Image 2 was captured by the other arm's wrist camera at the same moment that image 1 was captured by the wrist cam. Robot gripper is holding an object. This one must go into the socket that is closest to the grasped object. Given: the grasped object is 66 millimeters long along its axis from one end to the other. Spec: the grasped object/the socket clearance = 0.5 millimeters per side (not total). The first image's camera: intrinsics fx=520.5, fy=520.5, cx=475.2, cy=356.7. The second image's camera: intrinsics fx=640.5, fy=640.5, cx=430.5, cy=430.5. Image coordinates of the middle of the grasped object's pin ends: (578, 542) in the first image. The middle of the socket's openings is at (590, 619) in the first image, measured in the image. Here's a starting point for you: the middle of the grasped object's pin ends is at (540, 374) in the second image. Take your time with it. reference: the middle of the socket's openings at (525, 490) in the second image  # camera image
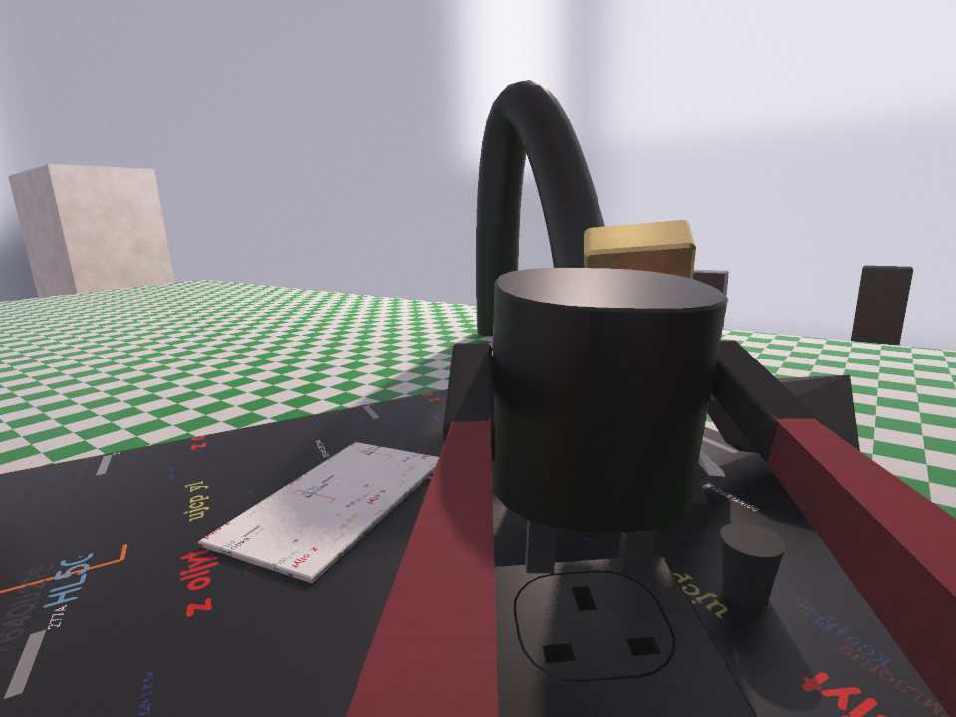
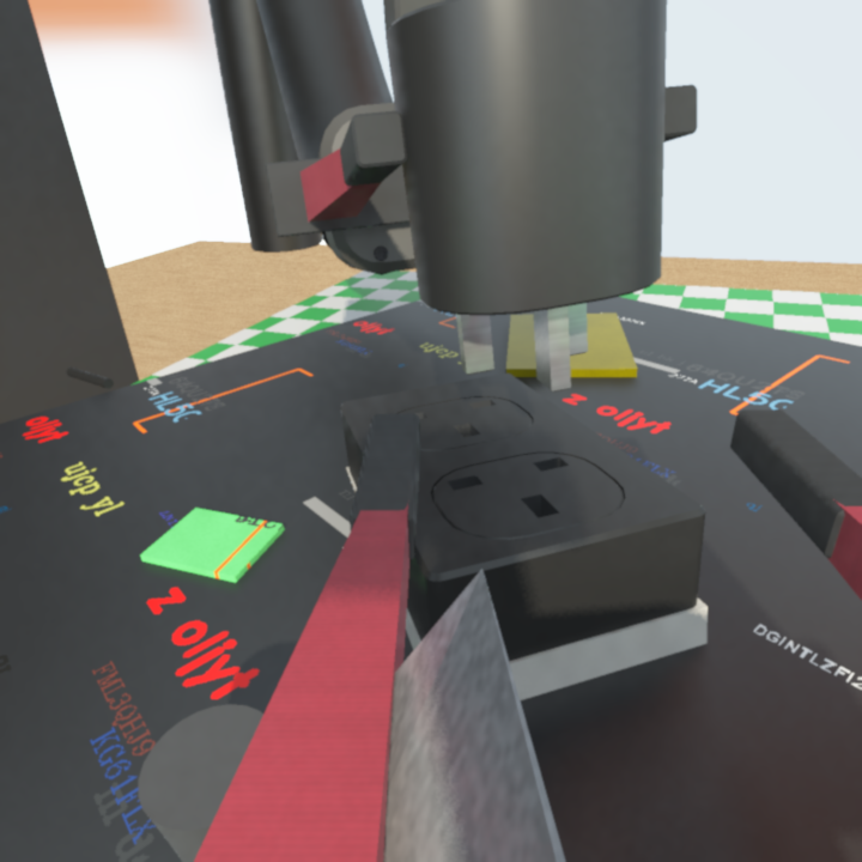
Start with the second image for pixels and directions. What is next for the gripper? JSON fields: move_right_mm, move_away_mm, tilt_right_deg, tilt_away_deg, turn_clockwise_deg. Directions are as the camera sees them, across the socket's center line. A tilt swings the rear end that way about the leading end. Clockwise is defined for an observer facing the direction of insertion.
{"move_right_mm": -3.9, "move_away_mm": -2.6, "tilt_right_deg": 2, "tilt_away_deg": 1, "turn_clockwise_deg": -5}
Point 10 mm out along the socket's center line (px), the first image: (592, 590)
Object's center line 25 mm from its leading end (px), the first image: (587, 455)
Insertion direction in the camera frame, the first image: [0.02, 0.94, 0.34]
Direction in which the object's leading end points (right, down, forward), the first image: [-0.02, 0.94, 0.33]
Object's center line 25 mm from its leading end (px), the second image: (533, 254)
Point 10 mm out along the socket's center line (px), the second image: (523, 450)
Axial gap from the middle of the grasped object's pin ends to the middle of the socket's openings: 26.4 mm
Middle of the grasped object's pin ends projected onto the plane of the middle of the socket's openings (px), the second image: (542, 484)
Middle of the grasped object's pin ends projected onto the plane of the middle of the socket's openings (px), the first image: (574, 623)
